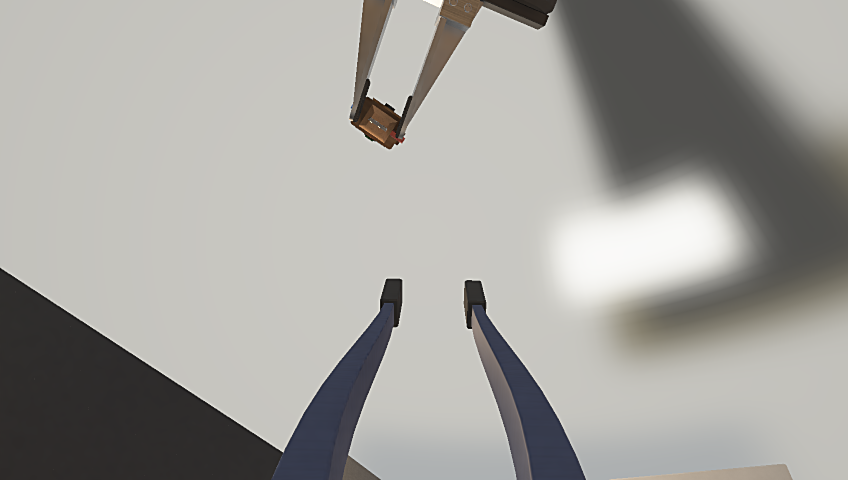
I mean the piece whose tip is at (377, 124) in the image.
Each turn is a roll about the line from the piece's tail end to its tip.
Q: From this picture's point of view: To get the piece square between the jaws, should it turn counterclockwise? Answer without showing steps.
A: yes
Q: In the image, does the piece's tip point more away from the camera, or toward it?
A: toward
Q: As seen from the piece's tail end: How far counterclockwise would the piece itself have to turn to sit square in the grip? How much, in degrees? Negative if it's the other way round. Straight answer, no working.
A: -14
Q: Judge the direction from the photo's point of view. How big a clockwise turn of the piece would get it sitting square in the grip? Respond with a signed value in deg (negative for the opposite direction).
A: -14
